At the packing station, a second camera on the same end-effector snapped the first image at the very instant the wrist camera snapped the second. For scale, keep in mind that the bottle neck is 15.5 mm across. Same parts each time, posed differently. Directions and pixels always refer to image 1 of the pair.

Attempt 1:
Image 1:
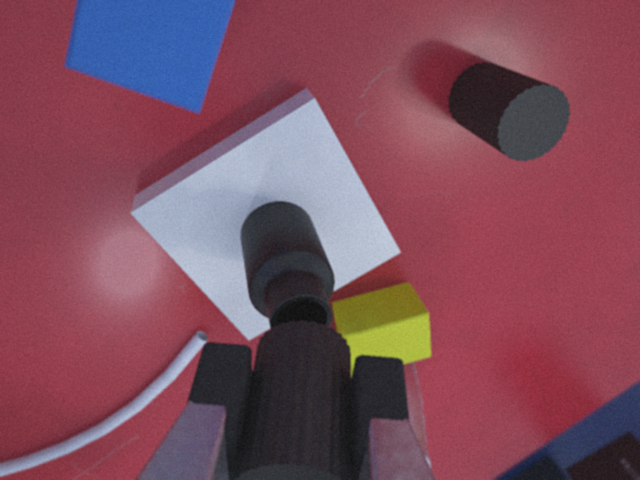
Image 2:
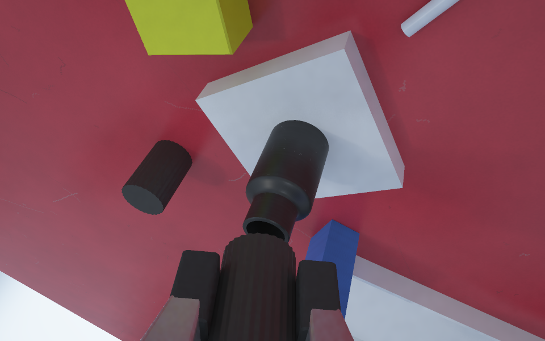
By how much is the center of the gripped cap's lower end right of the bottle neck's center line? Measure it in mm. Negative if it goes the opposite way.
-1.4
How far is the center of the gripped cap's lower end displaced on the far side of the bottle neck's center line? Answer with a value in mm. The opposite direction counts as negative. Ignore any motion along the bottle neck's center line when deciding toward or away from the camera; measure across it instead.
1.1
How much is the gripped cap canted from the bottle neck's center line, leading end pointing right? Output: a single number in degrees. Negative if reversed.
15.7
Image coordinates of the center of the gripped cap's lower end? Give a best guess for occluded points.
(303, 352)

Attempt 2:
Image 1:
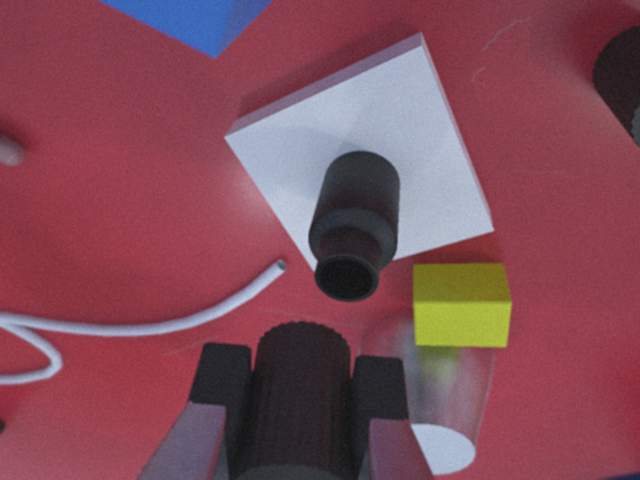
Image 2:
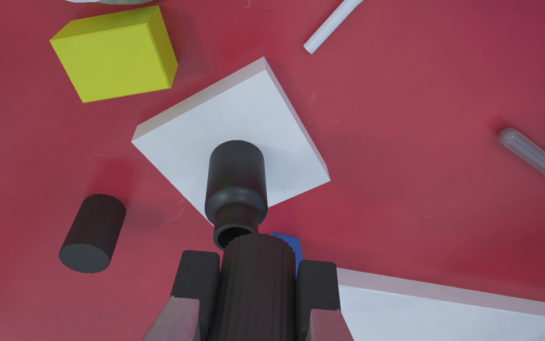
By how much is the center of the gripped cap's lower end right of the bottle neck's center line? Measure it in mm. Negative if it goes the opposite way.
-6.4
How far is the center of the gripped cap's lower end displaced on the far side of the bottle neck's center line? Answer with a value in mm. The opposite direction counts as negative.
10.3
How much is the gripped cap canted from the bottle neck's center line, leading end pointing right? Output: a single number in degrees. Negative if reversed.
-6.2
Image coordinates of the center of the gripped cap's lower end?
(303, 352)

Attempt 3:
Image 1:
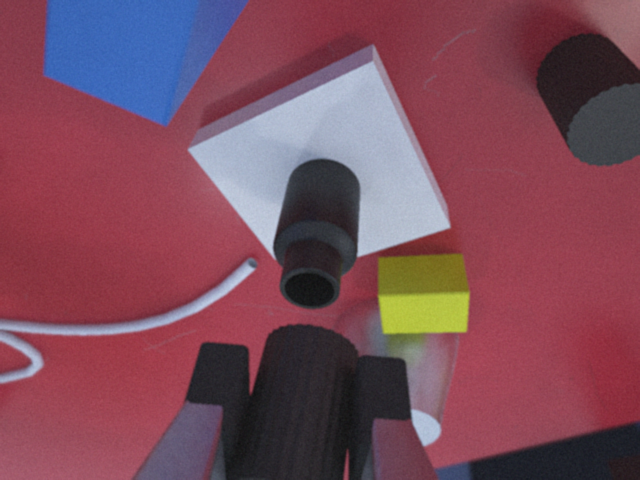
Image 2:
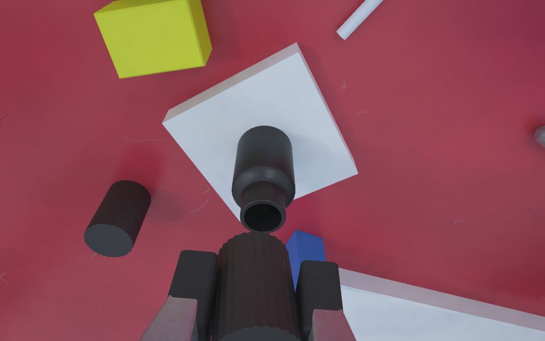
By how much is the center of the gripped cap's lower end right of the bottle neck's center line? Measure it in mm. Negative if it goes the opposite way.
2.5
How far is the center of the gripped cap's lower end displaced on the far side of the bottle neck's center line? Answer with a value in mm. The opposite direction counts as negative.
-0.2
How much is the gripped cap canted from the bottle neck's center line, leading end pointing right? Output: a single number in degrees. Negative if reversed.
3.7
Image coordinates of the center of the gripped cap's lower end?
(312, 350)

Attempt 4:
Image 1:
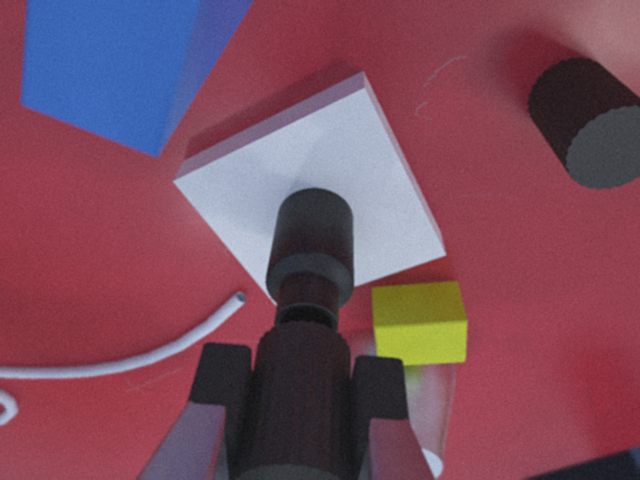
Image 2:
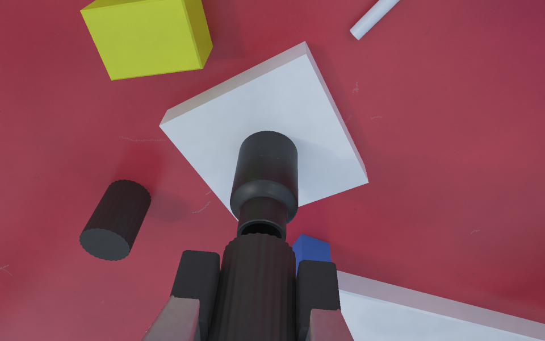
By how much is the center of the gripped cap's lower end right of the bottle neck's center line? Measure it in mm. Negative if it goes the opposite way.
0.0
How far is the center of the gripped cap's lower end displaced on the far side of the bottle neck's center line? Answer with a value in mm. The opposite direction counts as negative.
0.0
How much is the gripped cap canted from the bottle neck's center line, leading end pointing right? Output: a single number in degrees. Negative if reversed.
0.0
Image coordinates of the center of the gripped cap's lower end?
(303, 352)

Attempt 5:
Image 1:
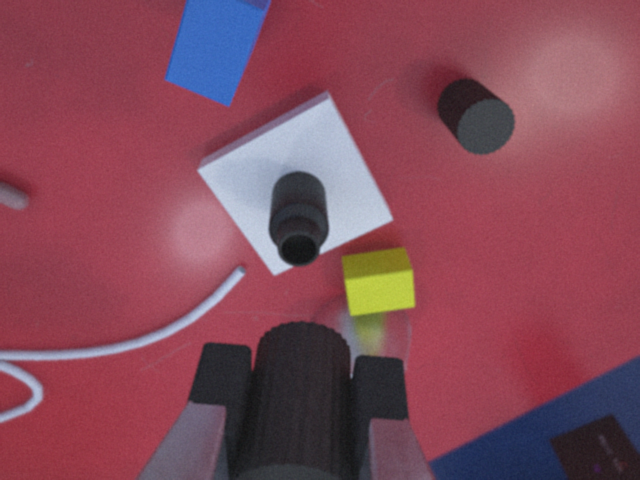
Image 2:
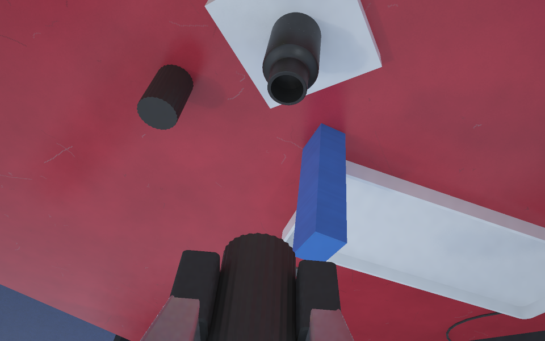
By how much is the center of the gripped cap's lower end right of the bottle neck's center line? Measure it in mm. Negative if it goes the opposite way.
1.2
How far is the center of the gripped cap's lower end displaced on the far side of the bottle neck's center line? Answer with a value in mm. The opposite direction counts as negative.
-14.6
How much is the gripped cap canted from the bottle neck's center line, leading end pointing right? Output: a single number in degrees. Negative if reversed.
4.5
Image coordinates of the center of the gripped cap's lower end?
(303, 352)

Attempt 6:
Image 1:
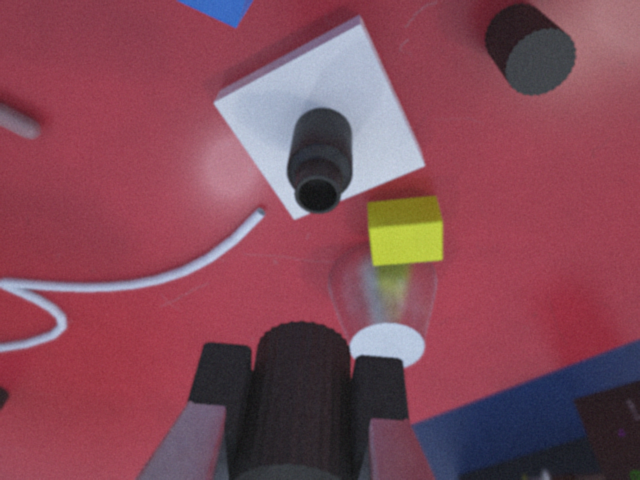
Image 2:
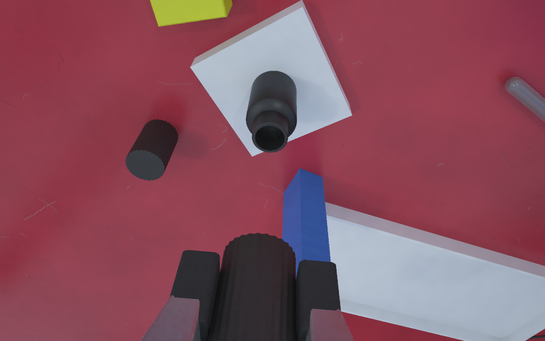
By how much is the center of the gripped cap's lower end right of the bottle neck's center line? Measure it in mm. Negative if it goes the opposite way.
0.0
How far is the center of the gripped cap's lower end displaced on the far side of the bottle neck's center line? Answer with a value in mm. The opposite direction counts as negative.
0.4
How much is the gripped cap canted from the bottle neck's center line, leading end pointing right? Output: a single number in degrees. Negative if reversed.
0.0
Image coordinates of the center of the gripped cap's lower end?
(303, 352)
